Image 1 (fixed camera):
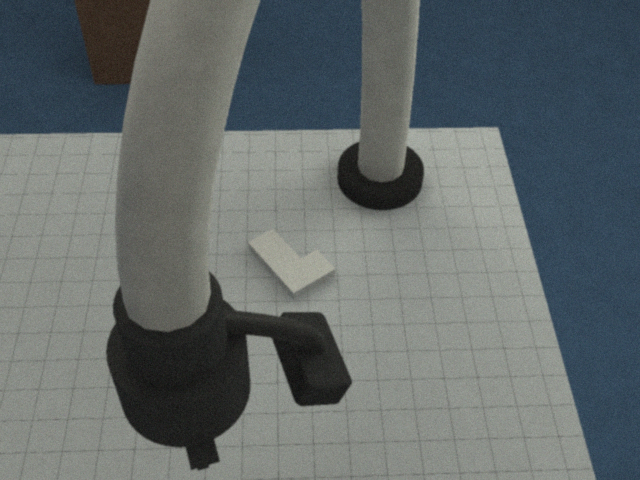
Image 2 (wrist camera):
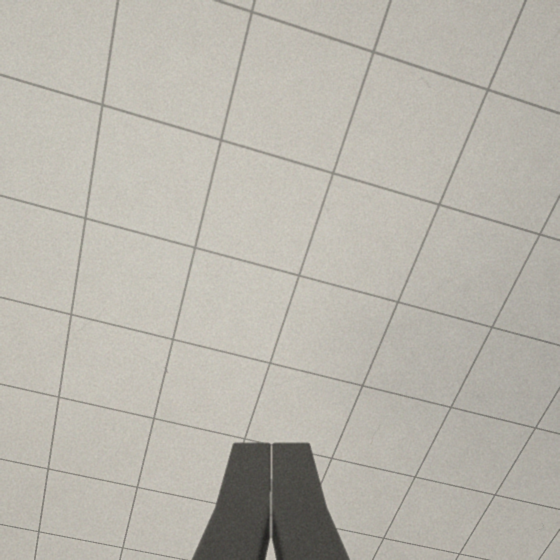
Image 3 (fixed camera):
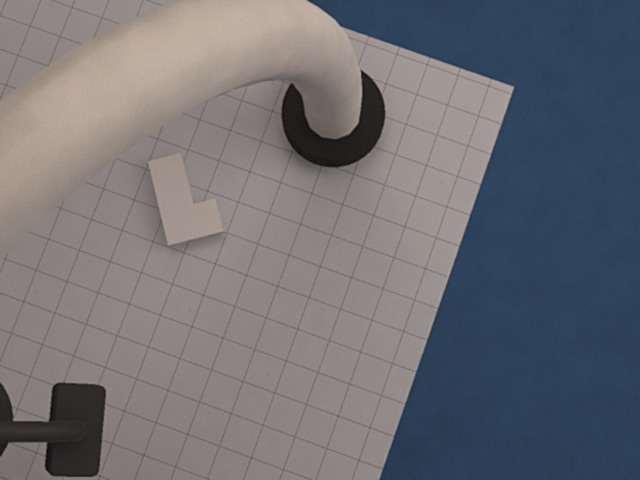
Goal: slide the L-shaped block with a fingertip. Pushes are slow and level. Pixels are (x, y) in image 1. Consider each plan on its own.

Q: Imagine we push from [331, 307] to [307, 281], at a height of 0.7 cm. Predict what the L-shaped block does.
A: It slides along with almost no turn.

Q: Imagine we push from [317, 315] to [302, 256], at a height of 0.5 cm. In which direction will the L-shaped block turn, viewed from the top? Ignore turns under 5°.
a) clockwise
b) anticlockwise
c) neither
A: b

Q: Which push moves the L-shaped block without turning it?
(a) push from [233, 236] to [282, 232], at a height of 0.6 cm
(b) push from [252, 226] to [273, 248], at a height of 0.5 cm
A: (b)

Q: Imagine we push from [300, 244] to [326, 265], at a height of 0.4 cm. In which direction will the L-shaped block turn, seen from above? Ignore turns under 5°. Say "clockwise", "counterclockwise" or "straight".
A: clockwise

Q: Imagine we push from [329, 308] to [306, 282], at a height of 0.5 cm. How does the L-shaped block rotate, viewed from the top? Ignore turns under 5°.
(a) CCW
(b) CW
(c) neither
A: c

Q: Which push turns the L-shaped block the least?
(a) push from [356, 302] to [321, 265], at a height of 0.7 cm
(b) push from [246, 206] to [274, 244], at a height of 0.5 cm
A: (b)

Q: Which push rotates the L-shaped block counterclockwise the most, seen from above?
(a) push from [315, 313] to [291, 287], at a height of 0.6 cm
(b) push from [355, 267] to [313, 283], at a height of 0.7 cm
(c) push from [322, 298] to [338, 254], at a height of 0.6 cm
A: (c)
